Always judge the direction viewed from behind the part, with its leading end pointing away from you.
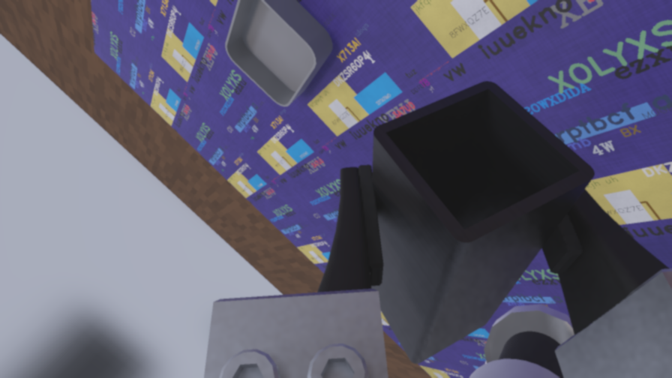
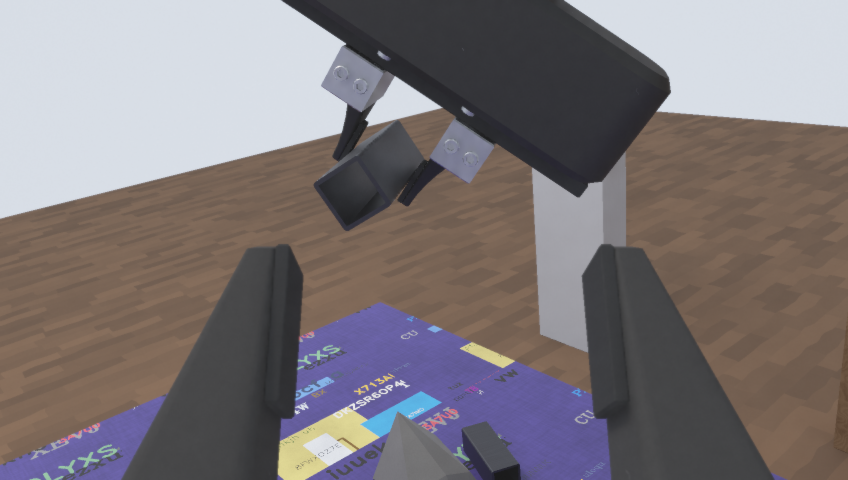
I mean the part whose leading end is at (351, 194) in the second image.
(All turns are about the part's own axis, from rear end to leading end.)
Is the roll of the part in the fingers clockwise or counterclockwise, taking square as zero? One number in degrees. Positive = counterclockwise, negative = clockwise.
+24.3
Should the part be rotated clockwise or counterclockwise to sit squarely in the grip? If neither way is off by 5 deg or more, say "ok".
clockwise
